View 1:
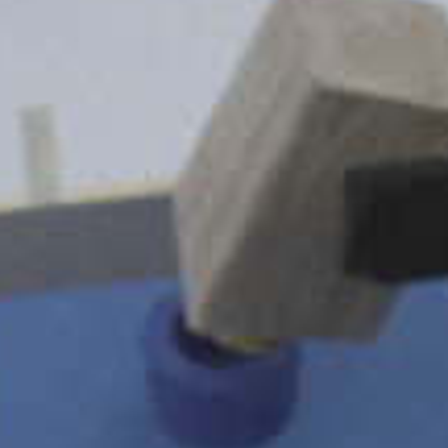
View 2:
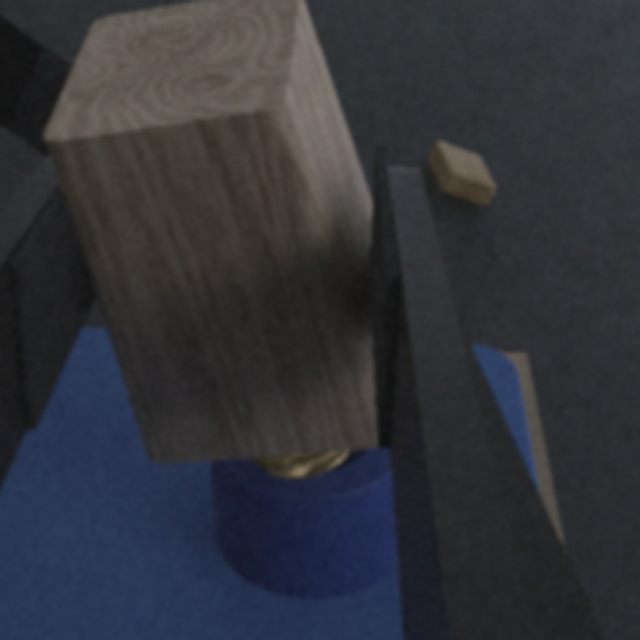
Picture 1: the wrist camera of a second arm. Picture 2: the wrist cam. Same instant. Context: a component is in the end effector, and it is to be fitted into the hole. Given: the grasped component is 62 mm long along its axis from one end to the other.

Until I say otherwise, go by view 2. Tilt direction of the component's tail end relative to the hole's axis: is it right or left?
Left
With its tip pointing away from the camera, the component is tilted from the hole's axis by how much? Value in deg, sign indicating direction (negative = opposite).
14.5
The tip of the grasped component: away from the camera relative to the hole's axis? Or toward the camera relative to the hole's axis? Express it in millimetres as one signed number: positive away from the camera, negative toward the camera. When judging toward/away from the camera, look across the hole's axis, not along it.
-4.1
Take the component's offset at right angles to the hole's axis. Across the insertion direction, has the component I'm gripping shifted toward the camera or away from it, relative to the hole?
It has shifted toward the camera.
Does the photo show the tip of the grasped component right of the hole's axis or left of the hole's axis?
Left
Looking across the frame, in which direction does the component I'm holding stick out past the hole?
To the left.
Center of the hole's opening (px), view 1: (220, 330)
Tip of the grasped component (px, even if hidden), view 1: (244, 318)
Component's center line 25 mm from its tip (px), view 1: (291, 224)
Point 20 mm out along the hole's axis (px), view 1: (219, 242)
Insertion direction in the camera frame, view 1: [-0.08, 0.68, 0.73]
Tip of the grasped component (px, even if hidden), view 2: (303, 434)
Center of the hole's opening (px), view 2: (309, 431)
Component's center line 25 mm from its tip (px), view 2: (261, 308)
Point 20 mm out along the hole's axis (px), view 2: (307, 309)
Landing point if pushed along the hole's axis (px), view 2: (304, 449)
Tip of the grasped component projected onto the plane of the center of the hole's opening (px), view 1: (244, 328)
